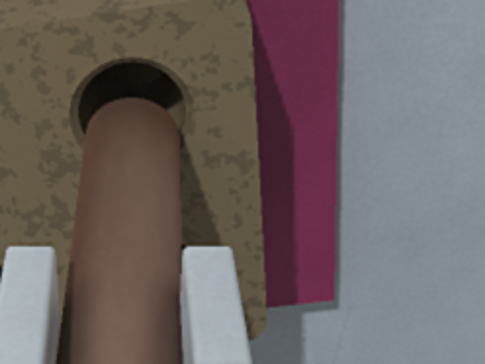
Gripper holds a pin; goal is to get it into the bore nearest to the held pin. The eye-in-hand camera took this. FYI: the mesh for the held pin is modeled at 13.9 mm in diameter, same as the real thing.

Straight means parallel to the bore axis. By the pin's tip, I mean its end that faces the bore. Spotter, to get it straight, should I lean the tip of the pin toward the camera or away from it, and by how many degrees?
Away from the camera, 3°
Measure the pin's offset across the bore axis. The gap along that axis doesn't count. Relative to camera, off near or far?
Far
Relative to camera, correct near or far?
Near
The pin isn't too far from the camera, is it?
Yes, it is.
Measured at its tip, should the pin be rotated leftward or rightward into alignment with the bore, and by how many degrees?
Leftward, 3°
